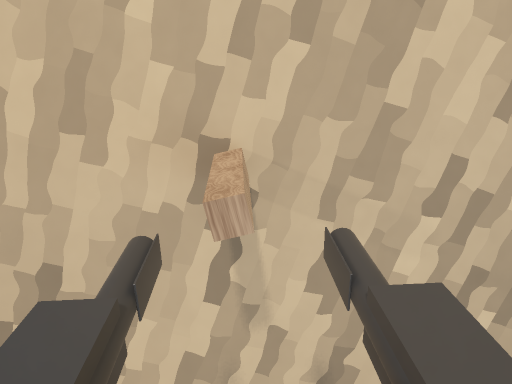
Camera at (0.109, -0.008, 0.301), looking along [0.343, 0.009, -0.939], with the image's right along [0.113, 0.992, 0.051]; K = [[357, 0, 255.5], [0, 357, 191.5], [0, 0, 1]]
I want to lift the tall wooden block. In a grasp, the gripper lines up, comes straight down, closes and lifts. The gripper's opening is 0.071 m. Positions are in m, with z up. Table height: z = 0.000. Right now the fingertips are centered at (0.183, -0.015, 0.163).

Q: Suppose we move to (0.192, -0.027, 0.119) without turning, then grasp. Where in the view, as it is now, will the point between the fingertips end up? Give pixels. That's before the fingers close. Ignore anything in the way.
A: (222, 225)

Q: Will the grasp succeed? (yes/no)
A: no
